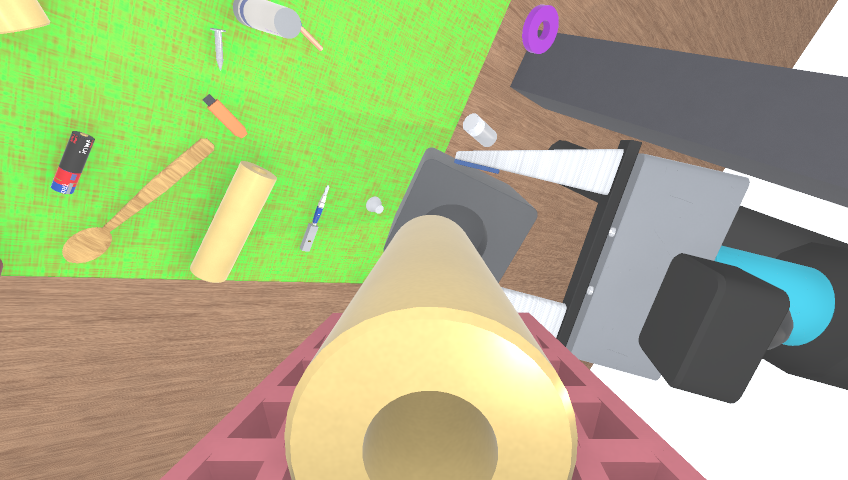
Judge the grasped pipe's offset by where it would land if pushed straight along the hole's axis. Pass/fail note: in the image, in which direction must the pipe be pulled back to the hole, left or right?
Right
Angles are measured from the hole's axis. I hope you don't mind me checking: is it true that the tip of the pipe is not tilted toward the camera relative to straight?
Yes
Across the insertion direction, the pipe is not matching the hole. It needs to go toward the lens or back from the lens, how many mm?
Back from the lens, 2.5 mm.
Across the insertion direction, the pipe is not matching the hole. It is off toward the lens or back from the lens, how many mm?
Toward the lens, 2.5 mm.
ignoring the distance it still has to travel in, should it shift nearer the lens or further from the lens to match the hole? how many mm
further from the lens, 2.5 mm
